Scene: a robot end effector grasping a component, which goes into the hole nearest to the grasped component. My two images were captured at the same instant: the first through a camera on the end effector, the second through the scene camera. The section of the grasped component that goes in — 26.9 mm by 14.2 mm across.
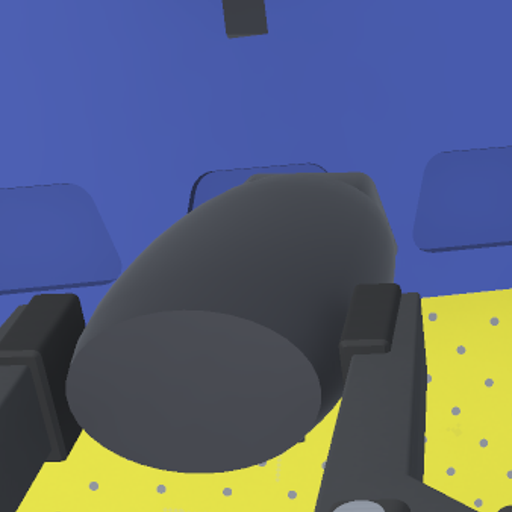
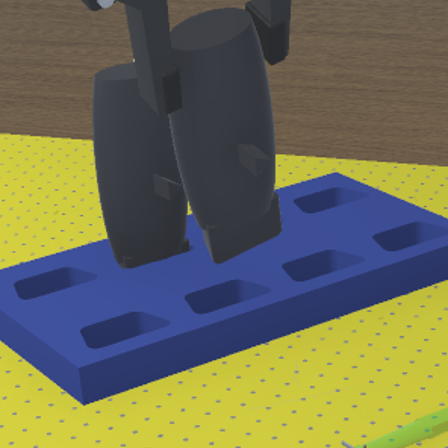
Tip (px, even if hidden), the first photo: (313, 214)
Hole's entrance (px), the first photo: (266, 218)
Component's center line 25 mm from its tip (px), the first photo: (284, 257)
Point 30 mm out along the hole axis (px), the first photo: (263, 224)
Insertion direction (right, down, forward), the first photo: [-0.20, -0.14, 0.97]
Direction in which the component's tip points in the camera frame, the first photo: [-0.01, -0.36, 0.93]
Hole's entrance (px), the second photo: (223, 294)
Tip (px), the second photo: (239, 239)
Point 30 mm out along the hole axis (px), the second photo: (217, 209)
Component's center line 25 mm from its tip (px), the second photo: (230, 176)
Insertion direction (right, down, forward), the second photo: [0.06, 0.83, 0.56]
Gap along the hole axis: 18 mm
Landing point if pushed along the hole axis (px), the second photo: (242, 288)
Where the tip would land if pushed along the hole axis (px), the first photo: (311, 212)

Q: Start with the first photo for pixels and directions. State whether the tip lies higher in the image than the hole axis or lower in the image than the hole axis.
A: Higher

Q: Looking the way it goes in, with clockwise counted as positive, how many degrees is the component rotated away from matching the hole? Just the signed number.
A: +3

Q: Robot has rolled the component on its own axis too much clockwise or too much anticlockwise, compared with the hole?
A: clockwise

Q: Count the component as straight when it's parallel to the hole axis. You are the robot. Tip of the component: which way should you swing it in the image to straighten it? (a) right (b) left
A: b

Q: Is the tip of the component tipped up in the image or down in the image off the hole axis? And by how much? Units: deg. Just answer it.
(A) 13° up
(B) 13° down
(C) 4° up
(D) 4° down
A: A

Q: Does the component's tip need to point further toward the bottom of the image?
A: Yes
